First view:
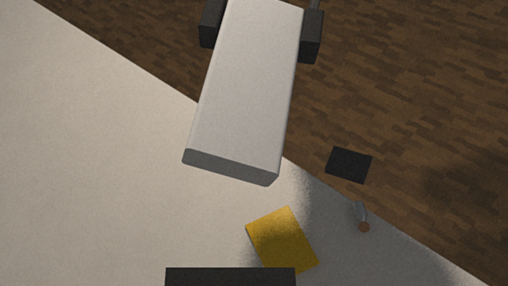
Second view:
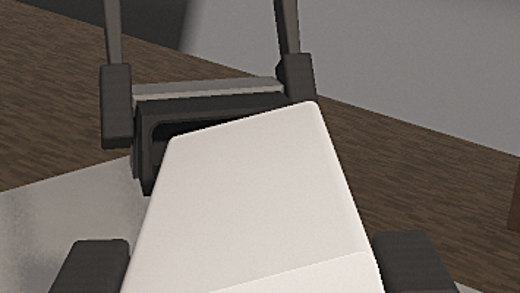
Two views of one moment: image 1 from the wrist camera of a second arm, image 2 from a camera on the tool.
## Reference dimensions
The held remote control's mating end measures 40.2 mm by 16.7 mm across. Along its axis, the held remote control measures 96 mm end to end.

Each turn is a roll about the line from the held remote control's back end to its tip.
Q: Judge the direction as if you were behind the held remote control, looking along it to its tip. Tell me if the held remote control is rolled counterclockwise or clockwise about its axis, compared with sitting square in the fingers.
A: Counterclockwise
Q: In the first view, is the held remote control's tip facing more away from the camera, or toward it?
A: Toward
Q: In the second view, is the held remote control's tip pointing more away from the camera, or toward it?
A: Away
